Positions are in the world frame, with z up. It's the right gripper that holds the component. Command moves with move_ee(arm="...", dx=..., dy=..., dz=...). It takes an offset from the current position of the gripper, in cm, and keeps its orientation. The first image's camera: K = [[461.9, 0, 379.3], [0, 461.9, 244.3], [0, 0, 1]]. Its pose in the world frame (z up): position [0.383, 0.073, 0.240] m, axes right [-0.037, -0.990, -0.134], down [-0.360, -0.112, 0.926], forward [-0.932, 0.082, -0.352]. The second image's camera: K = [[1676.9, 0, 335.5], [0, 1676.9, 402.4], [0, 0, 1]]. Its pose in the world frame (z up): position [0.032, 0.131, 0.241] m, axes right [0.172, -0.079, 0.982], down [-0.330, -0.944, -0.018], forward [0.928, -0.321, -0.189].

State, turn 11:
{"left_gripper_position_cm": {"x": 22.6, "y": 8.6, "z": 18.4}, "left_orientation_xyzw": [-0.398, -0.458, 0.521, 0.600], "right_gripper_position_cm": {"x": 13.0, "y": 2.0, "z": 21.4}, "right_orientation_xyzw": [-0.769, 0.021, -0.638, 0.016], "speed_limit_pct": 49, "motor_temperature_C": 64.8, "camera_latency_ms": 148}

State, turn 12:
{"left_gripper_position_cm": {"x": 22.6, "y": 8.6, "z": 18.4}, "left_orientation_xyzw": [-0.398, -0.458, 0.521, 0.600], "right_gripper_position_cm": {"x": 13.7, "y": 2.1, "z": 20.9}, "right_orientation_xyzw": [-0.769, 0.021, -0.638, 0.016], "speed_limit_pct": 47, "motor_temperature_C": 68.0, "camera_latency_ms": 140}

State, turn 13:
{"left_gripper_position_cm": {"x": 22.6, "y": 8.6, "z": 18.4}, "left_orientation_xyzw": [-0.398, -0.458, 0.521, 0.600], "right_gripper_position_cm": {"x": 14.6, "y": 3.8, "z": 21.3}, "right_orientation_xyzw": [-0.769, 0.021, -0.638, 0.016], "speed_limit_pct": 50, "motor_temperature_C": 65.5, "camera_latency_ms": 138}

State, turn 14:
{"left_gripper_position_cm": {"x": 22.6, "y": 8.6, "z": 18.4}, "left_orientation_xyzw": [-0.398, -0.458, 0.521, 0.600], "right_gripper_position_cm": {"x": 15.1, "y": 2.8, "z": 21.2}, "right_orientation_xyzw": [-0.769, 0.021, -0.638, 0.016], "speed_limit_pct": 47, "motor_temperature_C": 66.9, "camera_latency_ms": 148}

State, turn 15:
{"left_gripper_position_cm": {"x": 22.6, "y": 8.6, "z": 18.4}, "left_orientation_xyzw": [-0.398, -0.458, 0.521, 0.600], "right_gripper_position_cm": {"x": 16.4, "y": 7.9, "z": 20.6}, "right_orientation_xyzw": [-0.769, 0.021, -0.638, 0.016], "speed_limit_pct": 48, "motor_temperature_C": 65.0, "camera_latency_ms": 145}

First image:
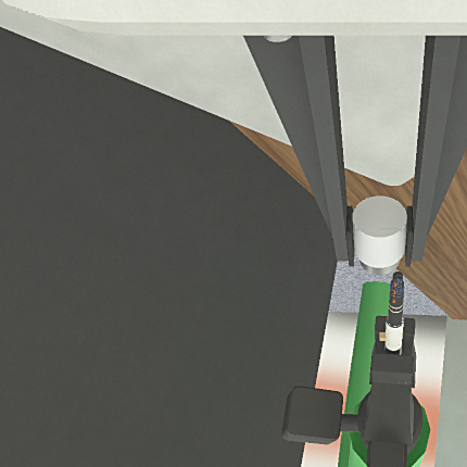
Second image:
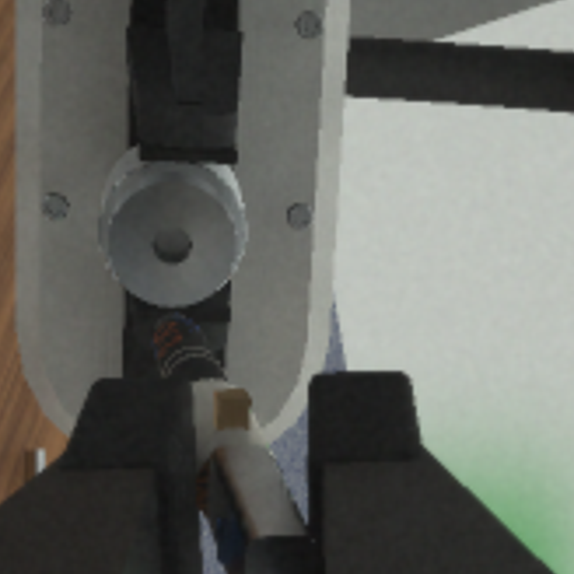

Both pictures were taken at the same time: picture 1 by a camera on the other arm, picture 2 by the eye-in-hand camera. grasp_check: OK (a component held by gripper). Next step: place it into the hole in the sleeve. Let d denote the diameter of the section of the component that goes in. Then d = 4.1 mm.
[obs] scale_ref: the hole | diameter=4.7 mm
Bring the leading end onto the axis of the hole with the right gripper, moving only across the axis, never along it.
move_ee(arm="right", dx=0.0, dy=0.7, dz=0.1)
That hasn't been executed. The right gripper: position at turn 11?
{"x": 13.0, "y": 2.0, "z": 21.4}
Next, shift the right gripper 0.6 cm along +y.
move_ee(arm="right", dx=0.0, dy=0.6, dz=0.0)
